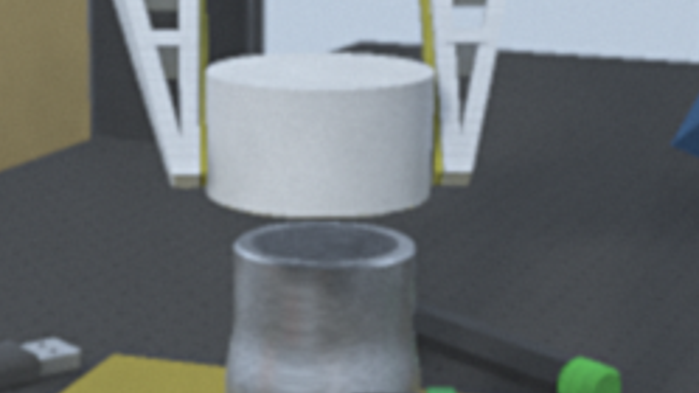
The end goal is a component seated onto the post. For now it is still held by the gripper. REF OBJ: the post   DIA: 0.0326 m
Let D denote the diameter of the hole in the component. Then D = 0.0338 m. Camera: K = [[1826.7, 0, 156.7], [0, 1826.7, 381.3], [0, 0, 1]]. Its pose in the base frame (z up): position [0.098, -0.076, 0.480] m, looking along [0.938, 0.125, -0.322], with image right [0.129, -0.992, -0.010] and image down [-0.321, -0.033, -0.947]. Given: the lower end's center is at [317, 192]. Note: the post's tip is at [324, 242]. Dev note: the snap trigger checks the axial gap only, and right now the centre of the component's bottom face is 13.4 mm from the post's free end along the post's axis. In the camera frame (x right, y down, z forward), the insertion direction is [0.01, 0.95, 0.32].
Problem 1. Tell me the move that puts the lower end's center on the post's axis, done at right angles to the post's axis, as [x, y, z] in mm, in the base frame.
[18.2, -0.7, 0.0]

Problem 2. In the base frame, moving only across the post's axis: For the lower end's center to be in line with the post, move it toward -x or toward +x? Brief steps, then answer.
Move to the right ≈ 1.4 mm, along [0.04, -1.00, 0.00]
Move away from the viewer ≈ 18.2 mm, along [1.00, 0.04, 0.00]
x: 1.4 × 0.04 + 18.2 × 1.0 = 18.3 mm
Answer: +x

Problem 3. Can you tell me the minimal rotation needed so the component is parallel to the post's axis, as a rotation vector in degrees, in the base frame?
[0, 0, 0]

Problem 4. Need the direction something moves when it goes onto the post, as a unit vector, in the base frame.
[0.00, 0.00, -1.00]

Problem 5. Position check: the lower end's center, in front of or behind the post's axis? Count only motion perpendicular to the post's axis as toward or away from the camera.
In front

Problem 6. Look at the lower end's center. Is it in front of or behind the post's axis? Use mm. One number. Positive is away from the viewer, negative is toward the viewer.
-18.2
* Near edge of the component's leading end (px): [316, 218]
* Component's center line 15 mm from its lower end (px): [319, 103]
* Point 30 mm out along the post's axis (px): [328, 75]
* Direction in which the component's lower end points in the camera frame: [0.01, 0.95, 0.32]
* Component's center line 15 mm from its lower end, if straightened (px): [319, 103]
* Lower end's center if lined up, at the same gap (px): [326, 169]
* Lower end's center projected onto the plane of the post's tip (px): [316, 269]
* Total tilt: 0°
